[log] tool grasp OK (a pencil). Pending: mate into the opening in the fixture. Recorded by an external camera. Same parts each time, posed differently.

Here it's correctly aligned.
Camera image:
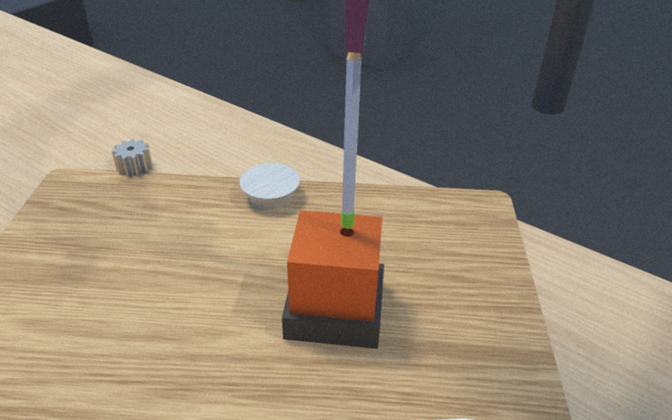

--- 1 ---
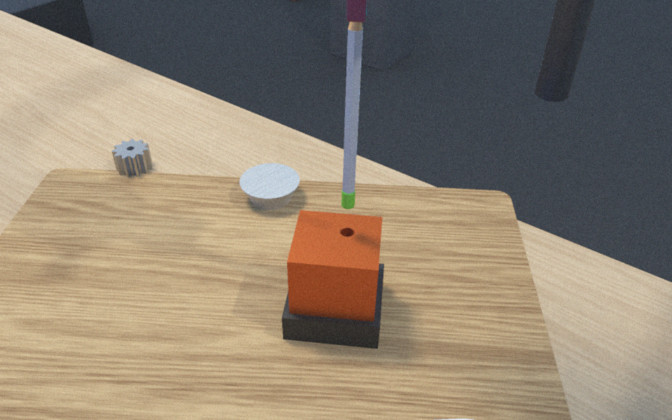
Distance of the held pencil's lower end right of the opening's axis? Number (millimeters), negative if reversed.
-0.2
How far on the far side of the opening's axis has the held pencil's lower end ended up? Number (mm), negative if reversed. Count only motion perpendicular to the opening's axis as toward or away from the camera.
0.0
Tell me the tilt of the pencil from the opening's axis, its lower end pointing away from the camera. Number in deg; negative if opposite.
0

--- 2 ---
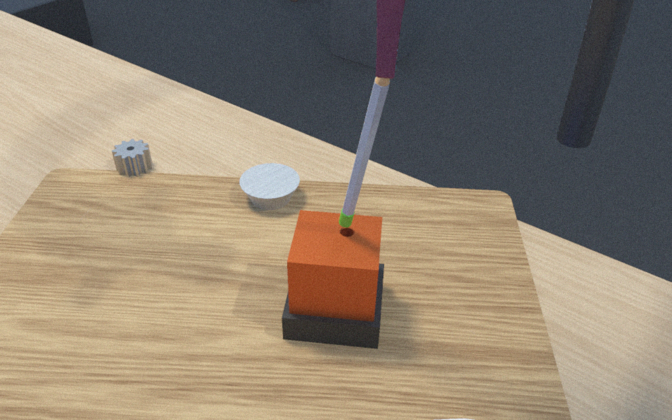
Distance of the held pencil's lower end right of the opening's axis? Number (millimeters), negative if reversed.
-1.8
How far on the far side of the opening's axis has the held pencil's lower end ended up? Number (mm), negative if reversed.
0.1
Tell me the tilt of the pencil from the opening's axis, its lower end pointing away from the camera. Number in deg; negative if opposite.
11

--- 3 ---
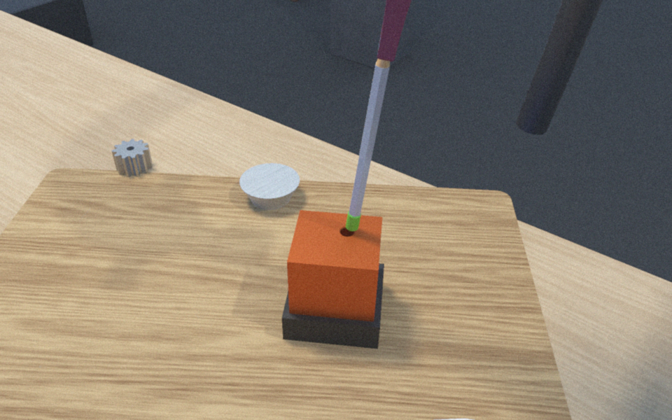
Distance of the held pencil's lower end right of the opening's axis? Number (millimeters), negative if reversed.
3.2
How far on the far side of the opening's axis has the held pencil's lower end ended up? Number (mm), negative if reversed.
1.0
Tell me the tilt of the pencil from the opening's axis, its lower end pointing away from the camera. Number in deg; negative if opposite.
0

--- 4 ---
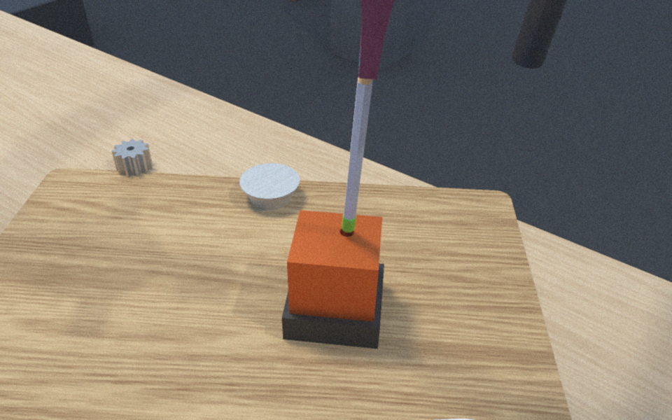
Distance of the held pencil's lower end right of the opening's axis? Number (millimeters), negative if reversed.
0.6
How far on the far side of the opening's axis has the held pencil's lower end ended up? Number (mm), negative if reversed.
-2.5
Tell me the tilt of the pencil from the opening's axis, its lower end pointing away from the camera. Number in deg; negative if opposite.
9

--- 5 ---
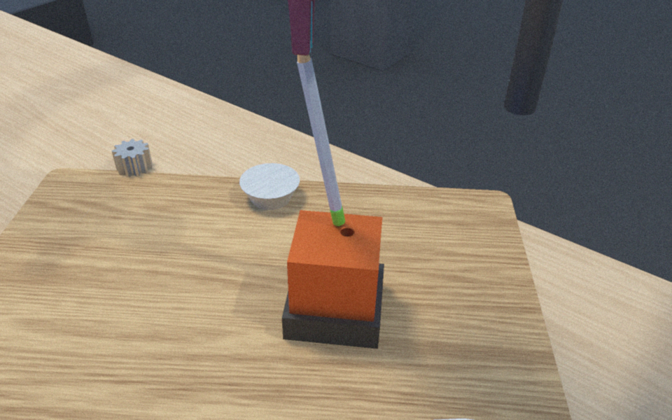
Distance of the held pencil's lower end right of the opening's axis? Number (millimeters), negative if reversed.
-5.8
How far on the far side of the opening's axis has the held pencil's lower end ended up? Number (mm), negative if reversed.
7.6
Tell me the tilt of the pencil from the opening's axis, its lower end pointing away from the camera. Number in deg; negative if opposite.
-1
